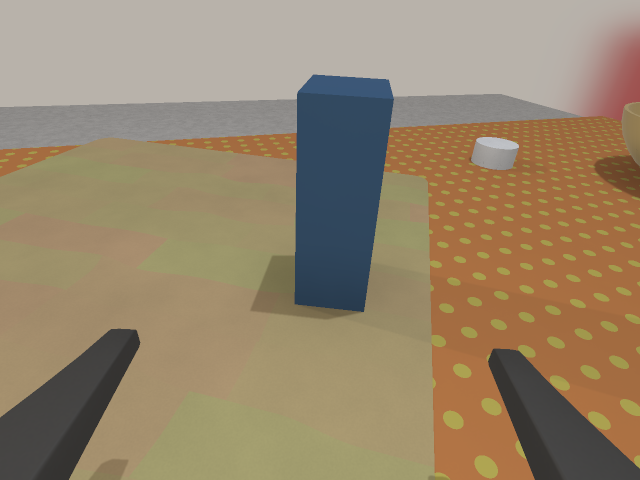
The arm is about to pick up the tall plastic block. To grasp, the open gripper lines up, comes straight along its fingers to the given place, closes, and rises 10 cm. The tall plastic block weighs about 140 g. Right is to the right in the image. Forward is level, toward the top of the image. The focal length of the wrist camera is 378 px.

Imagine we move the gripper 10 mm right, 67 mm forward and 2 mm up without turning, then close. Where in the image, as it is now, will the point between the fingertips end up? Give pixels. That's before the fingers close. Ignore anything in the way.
(340, 220)

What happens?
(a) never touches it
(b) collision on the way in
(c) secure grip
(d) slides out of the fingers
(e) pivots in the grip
a
